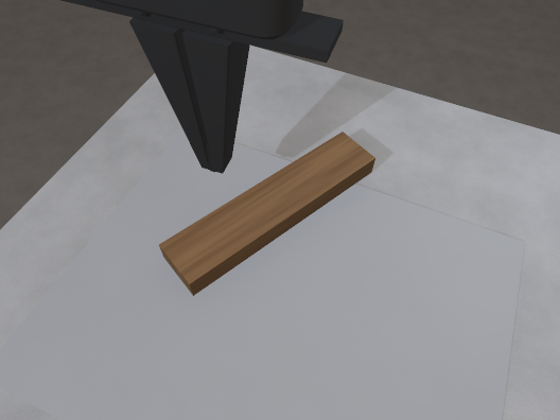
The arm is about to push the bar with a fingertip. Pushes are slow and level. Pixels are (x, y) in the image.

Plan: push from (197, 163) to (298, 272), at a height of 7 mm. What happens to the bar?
It slides, and turns counterclockwise by about 50° (seen from above).
